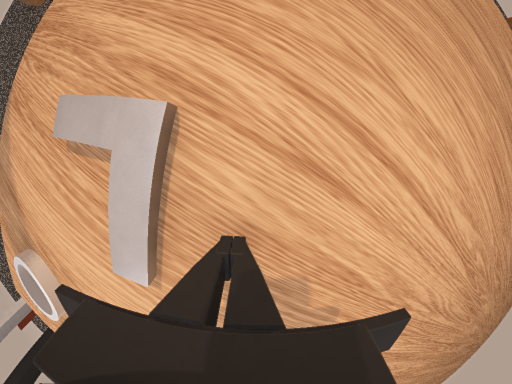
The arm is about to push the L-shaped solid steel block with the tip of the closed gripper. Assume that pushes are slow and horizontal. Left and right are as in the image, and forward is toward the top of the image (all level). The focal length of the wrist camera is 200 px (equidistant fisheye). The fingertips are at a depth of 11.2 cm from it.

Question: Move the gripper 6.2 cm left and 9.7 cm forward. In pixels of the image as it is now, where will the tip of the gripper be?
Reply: (127, 87)

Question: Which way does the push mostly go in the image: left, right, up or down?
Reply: up

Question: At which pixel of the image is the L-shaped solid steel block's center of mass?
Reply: (113, 168)

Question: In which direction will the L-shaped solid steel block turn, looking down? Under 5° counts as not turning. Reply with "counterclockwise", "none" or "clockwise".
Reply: counterclockwise

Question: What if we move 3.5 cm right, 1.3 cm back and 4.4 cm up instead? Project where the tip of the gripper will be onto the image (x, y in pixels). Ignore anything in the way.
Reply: (308, 320)
